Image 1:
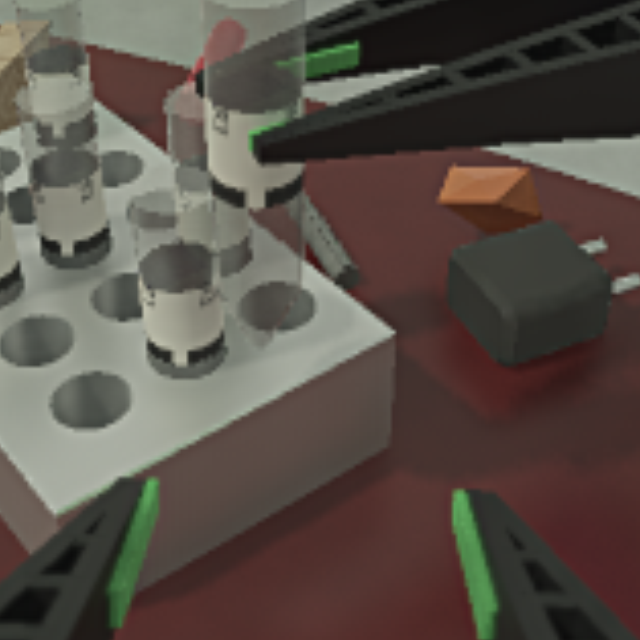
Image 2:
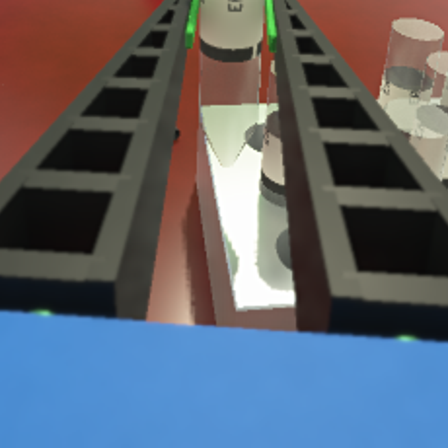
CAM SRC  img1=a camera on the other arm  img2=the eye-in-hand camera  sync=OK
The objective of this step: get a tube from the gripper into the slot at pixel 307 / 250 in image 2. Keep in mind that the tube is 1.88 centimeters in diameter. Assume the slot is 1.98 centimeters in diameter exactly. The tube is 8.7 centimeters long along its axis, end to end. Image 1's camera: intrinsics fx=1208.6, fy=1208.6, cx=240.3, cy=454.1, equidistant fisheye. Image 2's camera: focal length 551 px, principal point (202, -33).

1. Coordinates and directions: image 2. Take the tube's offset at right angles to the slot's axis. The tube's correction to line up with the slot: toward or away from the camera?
Toward
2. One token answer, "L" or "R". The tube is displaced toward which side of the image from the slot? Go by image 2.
L
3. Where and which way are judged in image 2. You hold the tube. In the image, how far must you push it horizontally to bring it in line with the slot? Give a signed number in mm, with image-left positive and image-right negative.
-28.3 mm
